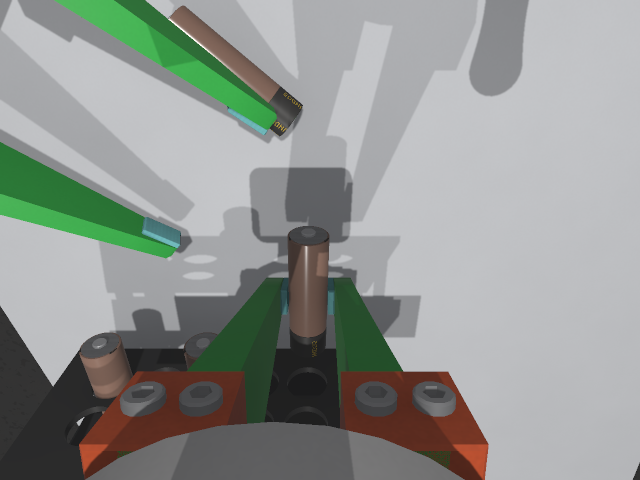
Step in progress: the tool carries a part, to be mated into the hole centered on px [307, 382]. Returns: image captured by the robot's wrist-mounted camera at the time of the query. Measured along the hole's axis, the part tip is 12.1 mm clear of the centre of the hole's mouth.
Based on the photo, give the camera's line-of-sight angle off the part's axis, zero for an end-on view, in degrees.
46 degrees
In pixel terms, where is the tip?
(307, 345)
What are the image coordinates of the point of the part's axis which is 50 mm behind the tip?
(308, 234)
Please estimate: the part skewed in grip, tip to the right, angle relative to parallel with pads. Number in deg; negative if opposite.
-1
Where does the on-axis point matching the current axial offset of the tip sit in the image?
(306, 360)
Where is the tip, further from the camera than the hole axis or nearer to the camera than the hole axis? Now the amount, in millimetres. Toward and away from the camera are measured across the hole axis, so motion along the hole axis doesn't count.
Further, 8.1 mm
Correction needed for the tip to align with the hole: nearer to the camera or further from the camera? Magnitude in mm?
Nearer, 8.1 mm
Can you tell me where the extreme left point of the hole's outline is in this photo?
(287, 383)
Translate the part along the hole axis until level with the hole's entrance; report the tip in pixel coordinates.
(308, 366)
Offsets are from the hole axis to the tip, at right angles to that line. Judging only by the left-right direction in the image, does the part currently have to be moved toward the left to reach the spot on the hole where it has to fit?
Yes
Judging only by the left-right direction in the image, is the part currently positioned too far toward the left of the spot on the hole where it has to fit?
No
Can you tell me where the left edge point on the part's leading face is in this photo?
(290, 345)
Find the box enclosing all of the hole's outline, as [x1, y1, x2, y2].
[287, 367, 327, 398]
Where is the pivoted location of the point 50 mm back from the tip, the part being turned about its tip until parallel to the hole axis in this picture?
(305, 234)
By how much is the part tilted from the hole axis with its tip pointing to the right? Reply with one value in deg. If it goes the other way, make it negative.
-1
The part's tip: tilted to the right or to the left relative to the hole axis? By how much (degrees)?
Left, 1 degree
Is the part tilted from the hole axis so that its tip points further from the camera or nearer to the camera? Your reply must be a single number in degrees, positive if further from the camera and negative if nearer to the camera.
0
